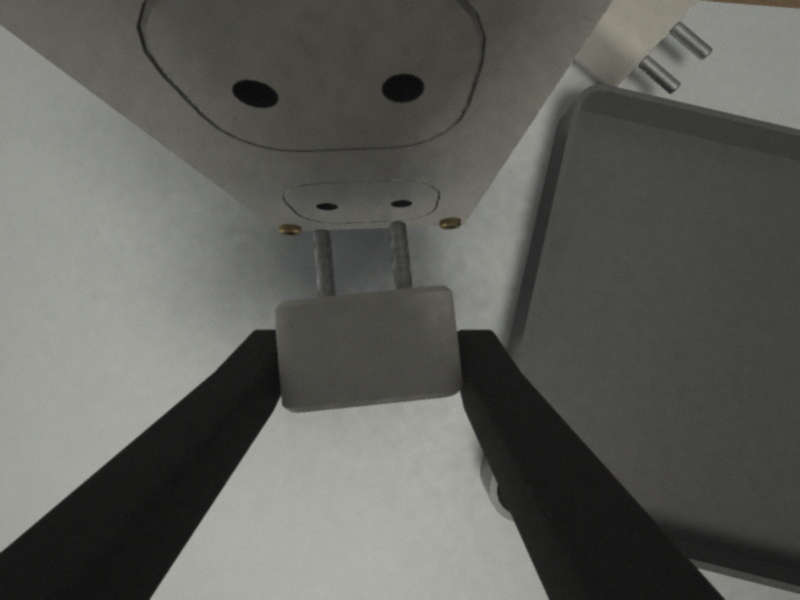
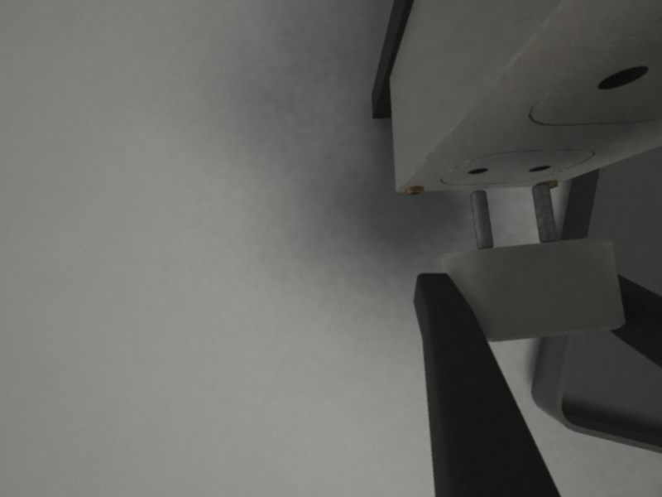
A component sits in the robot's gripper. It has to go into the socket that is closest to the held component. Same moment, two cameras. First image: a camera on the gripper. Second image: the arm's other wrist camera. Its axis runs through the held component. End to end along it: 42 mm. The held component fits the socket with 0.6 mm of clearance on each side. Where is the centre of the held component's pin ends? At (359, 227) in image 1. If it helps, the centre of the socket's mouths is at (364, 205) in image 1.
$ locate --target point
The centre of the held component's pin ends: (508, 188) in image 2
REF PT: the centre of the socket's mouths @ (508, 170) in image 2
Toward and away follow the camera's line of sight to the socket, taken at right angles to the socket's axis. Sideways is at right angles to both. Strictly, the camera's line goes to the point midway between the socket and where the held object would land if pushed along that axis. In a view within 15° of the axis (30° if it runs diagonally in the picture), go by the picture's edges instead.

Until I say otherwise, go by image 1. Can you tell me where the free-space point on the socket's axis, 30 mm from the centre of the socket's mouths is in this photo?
(368, 322)
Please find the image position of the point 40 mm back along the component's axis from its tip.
(375, 388)
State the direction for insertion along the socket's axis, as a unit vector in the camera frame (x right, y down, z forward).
[-0.04, -1.00, 0.06]
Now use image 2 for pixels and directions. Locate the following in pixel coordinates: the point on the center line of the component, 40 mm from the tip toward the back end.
(528, 321)
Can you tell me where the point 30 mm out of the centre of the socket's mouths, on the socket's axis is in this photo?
(516, 267)
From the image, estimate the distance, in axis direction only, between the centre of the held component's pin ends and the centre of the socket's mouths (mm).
6 mm
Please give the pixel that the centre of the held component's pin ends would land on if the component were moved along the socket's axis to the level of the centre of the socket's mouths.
(507, 168)
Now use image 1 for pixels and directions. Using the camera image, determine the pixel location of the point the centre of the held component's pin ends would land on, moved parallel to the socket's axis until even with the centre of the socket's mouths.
(358, 203)
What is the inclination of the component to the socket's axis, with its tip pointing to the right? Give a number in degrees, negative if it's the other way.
-4
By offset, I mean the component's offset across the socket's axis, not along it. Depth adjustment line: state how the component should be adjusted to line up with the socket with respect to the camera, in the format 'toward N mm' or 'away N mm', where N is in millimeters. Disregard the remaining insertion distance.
away 1 mm
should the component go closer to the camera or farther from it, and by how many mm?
farther from the camera, 1 mm
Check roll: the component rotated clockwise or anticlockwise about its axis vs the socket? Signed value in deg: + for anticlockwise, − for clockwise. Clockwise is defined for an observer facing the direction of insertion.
0
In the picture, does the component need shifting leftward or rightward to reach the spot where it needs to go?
It needs shifting rightward.
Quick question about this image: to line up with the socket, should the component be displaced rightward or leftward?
It should be displaced rightward.
